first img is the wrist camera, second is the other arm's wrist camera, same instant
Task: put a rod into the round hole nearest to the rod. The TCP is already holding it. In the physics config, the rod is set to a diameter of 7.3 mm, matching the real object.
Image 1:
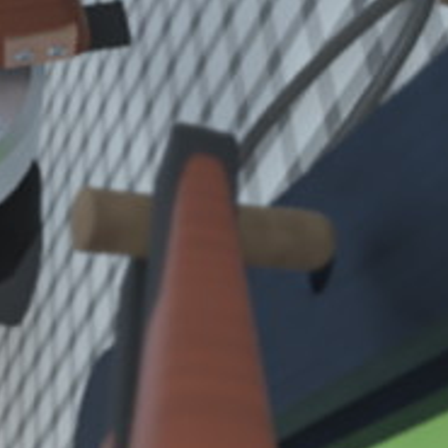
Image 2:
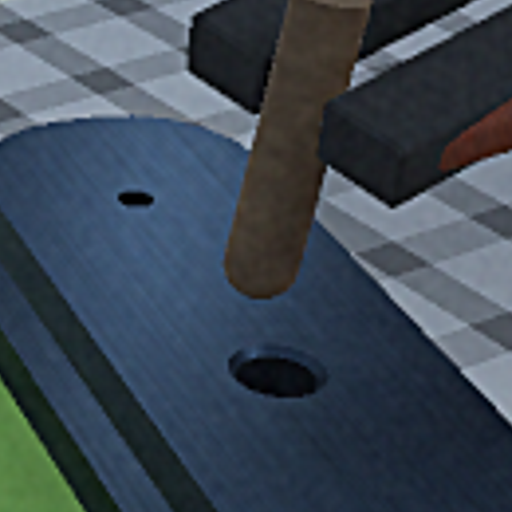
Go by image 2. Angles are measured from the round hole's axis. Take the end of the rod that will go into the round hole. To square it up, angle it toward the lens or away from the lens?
Away from the lens

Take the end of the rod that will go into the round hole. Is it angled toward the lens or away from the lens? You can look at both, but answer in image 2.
Toward the lens

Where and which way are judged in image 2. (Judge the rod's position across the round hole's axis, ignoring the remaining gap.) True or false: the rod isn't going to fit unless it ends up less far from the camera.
True

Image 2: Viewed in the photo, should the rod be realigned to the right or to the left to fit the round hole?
Right

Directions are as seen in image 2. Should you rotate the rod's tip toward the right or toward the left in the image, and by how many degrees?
Toward the right, 6°
